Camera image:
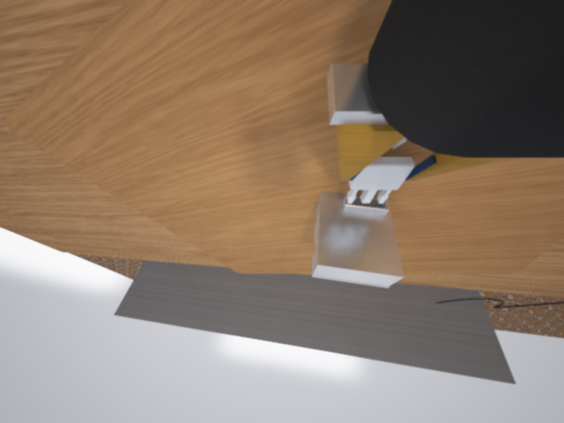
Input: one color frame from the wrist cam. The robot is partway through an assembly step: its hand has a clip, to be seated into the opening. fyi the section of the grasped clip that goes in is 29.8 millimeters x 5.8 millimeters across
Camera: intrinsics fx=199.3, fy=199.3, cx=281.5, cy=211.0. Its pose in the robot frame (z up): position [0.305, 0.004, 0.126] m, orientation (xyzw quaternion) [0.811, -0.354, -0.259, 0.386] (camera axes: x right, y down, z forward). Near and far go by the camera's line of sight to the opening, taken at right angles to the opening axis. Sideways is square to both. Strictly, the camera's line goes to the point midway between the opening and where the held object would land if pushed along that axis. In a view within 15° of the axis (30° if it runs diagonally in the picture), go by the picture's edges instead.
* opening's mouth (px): (366, 202)
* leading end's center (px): (364, 200)
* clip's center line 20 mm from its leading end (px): (374, 183)
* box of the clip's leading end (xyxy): [346, 197, 382, 203]
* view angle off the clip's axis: 43 deg
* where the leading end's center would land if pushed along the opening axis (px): (359, 209)

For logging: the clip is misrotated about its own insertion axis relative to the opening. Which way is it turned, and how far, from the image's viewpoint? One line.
counterclockwise 8 degrees

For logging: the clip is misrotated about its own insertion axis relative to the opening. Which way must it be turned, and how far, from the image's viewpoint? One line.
clockwise 8 degrees

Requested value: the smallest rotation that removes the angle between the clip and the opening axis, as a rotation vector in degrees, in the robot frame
[0, 0, 0]

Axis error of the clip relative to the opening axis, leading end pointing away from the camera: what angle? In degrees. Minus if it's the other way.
1

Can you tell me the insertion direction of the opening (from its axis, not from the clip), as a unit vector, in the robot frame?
[-0.79, -0.62, 0.00]

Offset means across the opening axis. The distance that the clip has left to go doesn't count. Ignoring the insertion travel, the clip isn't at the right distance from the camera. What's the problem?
It's too close to the camera.

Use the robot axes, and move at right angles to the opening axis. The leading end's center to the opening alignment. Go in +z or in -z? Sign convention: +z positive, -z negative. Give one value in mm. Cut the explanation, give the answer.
-8.0
